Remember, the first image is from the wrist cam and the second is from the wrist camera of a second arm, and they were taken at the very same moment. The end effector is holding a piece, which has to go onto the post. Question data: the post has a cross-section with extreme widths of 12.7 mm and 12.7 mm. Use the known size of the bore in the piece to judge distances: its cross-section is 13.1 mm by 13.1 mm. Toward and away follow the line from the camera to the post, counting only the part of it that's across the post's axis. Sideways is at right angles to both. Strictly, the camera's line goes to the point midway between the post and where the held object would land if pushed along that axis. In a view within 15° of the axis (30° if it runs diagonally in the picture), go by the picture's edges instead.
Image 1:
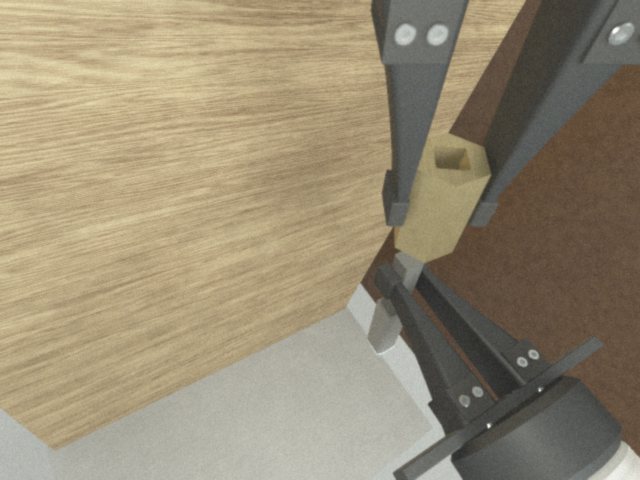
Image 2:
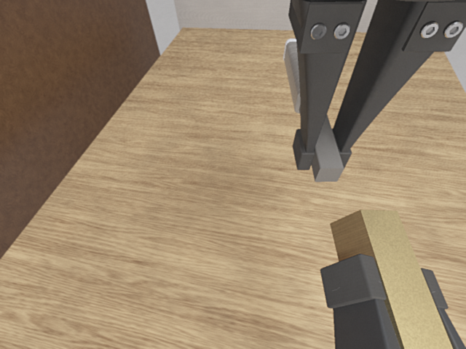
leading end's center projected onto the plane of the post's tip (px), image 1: (409, 272)
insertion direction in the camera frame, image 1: [0.00, 0.60, 0.80]
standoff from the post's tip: 32.5 mm
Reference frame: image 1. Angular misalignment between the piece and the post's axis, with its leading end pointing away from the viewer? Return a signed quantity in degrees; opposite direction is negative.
0.0
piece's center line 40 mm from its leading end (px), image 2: (394, 324)
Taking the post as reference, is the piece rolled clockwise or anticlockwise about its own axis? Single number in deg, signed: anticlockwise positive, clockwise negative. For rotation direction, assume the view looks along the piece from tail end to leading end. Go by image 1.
-34.8
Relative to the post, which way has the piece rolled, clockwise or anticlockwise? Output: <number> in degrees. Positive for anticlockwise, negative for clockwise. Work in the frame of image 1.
-34.8
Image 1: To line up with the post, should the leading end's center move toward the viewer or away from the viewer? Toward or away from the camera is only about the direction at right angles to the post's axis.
away
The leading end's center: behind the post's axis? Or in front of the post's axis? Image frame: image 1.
in front
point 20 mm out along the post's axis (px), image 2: (337, 207)
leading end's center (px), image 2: (363, 224)
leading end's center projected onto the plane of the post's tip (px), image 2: (345, 166)
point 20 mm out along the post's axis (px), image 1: (417, 237)
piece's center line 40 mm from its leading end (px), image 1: (444, 177)
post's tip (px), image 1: (409, 258)
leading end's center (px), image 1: (422, 237)
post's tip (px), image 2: (329, 175)
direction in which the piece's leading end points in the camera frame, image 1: [0.00, 0.60, 0.80]
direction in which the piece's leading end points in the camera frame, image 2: [0.00, -0.81, 0.58]
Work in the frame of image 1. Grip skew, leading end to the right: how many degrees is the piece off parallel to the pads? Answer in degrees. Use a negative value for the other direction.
0.0
